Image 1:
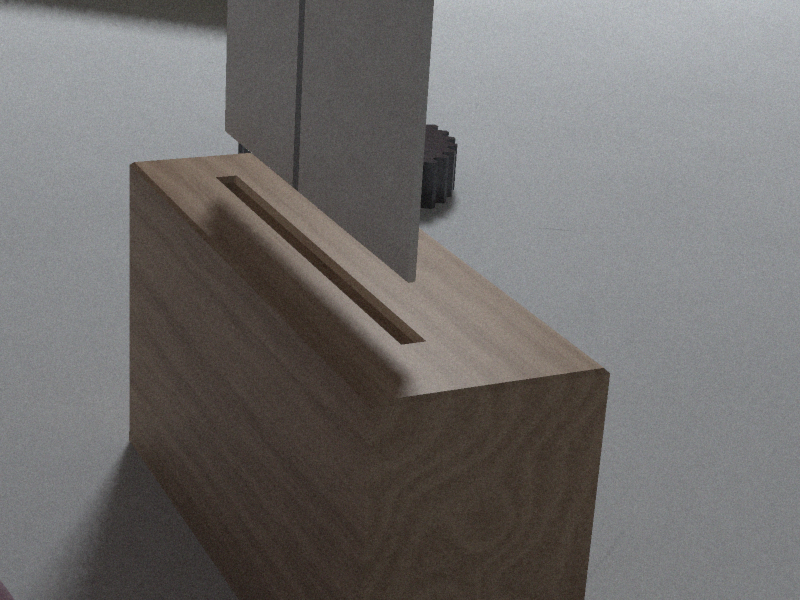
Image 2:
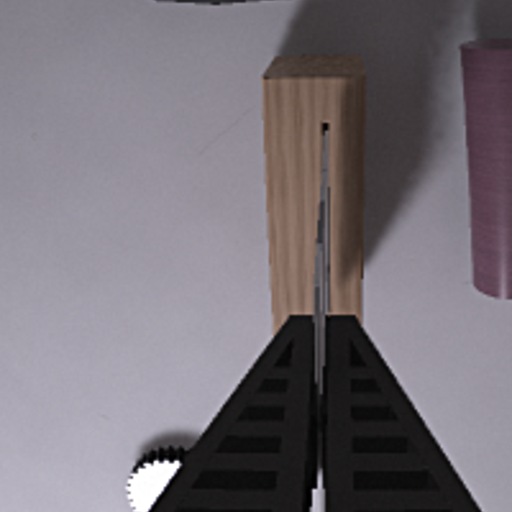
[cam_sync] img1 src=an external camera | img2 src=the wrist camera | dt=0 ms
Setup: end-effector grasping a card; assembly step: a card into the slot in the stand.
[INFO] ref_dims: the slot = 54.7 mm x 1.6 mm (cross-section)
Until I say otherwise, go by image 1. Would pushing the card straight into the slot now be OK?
Yes. It's lined up and straight, so slide it straight in.
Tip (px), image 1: (309, 199)
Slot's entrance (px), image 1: (309, 250)
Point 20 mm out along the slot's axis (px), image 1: (316, 80)
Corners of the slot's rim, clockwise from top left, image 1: (224, 180), (235, 179), (414, 336), (401, 338)
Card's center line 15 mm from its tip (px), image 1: (314, 70)
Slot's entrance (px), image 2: (326, 222)
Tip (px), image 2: (327, 230)
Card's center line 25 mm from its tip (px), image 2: (325, 271)
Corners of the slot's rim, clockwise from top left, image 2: (323, 126), (329, 126), (330, 308), (324, 308)
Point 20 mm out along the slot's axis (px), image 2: (325, 251)
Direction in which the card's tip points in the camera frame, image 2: [0.00, -0.54, 0.84]
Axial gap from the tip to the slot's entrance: 6 mm
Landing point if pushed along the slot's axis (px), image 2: (327, 222)
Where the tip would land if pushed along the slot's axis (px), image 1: (307, 250)
